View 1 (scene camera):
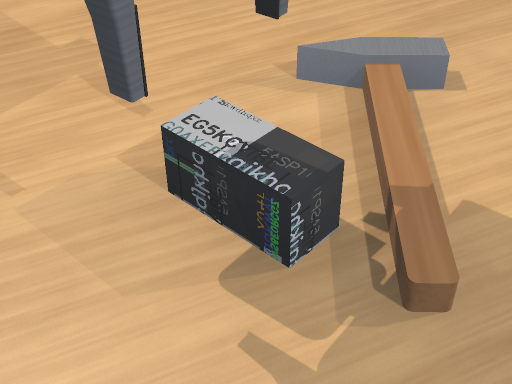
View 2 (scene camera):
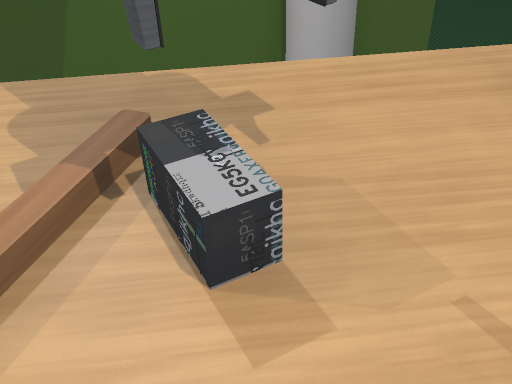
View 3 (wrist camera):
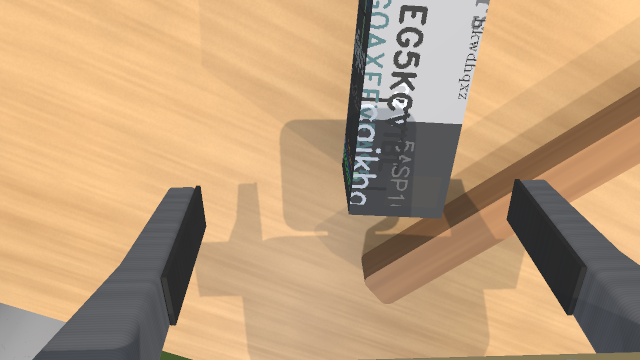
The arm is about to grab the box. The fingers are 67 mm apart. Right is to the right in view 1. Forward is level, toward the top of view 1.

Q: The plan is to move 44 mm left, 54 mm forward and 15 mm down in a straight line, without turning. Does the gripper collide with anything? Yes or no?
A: No
